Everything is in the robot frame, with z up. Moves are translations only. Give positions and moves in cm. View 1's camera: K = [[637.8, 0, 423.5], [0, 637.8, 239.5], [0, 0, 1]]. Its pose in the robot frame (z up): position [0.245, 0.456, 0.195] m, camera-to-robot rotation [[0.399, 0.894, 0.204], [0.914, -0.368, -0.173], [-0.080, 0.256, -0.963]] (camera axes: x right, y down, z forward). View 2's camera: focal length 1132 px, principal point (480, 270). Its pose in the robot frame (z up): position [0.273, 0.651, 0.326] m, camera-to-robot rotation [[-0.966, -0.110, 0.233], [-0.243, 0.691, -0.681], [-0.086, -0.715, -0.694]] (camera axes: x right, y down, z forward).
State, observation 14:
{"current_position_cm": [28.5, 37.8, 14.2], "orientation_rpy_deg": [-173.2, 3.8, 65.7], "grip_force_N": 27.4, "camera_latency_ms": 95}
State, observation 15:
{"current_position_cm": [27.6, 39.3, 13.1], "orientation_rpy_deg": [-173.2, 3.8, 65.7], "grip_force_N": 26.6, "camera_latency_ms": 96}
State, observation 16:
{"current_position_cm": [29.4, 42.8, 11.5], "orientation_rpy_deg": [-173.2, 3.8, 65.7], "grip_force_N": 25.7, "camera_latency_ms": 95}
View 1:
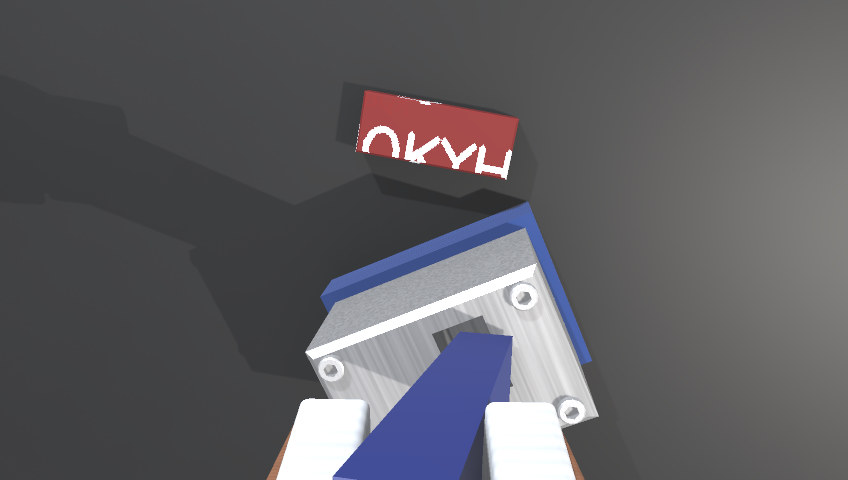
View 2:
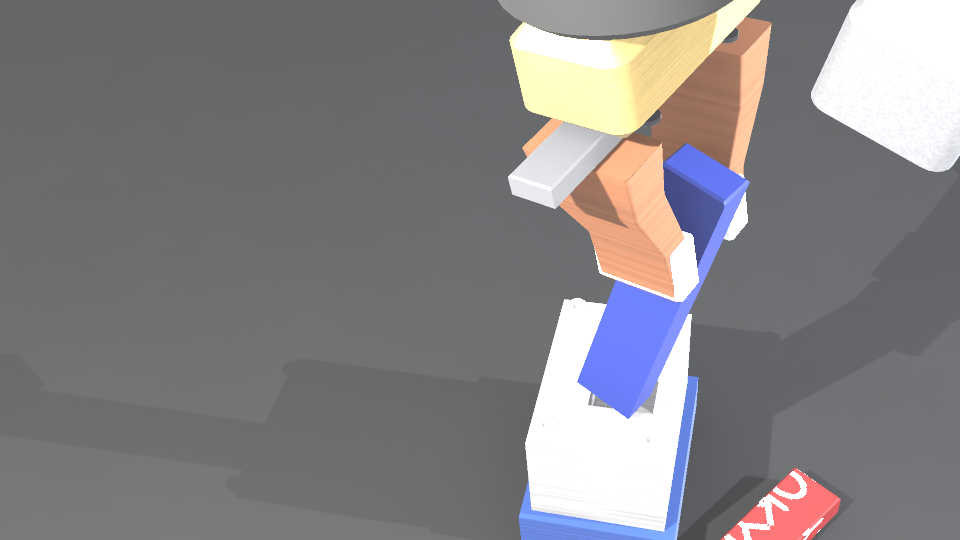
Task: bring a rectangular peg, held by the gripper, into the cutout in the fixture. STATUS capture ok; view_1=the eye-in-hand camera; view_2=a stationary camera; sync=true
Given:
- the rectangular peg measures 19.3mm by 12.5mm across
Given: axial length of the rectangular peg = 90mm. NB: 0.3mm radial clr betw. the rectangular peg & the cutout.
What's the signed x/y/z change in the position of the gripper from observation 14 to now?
[0.9, 5.0, -2.7]
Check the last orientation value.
[-173.2, 3.8, 65.7]
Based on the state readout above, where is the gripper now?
[29.4, 42.8, 11.5]
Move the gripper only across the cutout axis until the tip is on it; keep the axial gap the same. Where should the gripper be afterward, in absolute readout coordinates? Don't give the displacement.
[29.1, 42.6, 11.5]
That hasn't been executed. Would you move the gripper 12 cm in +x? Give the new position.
[41.4, 42.8, 11.5]
